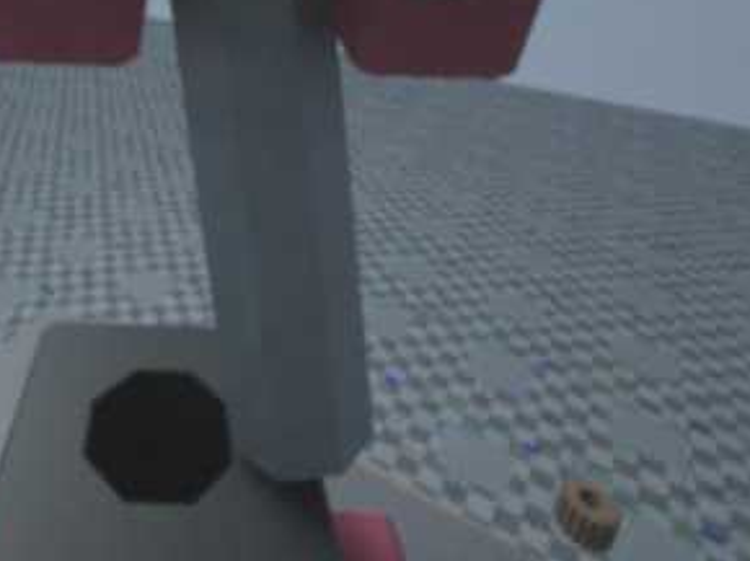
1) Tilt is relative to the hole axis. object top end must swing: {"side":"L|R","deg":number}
{"side":"R","deg":11}

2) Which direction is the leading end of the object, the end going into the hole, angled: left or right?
right

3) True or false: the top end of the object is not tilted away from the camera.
False

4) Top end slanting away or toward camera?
away

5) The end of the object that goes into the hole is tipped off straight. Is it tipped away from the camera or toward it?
toward

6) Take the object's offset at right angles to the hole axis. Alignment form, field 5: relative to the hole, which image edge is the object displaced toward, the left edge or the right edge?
Right edge

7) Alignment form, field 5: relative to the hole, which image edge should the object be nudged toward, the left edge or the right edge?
Left edge
